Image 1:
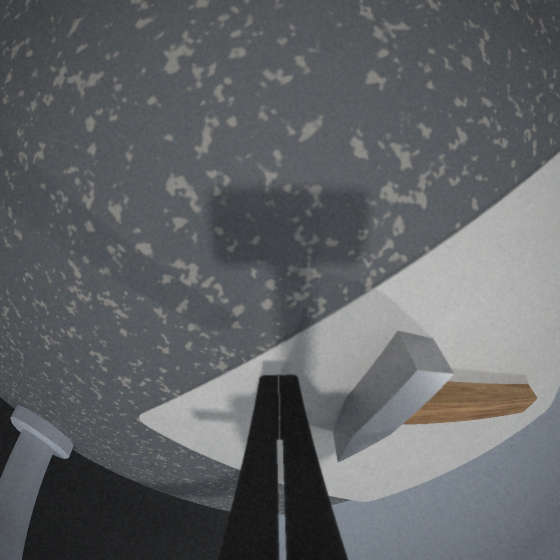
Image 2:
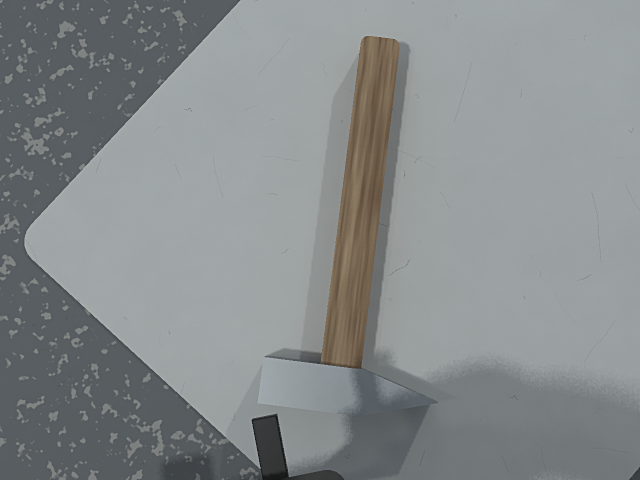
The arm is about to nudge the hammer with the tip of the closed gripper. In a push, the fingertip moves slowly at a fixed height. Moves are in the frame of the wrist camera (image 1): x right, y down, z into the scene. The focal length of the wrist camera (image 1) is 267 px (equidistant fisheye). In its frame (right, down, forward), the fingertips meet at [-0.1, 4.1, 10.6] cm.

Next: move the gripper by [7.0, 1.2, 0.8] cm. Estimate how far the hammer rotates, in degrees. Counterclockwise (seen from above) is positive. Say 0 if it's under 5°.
-32
